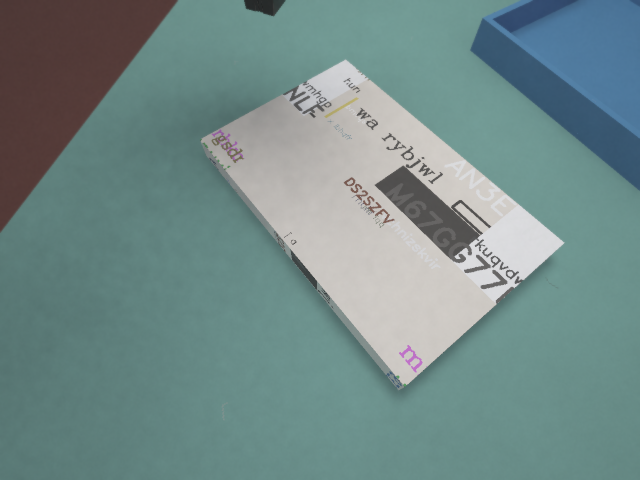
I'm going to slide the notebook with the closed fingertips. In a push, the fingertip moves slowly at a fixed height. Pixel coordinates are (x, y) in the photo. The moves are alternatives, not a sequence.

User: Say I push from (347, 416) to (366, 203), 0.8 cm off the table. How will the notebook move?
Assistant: It slides, and turns counterclockwise by about 20° (seen from above).

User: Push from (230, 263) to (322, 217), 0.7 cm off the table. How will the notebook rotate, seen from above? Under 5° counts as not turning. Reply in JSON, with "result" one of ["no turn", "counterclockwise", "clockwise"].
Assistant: {"result": "no turn"}

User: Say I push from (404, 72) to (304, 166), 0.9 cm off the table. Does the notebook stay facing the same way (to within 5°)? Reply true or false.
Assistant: false

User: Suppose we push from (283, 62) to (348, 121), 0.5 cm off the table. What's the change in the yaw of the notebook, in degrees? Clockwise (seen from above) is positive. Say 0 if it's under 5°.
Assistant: 7

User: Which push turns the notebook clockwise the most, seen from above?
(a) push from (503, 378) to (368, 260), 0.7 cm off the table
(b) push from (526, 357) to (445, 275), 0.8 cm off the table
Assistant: (a)

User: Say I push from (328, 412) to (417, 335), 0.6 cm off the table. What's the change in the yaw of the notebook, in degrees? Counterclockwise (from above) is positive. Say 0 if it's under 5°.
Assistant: 14

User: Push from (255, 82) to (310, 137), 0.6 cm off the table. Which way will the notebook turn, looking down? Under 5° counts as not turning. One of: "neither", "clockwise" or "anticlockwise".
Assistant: neither

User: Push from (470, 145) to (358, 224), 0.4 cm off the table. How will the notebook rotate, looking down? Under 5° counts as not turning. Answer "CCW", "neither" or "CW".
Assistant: CW

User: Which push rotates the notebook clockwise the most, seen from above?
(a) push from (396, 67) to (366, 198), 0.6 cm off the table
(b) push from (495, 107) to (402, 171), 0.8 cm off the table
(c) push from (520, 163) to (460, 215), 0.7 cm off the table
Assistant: (c)

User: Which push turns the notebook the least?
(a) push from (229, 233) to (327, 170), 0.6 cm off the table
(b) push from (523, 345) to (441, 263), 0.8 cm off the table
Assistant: (b)
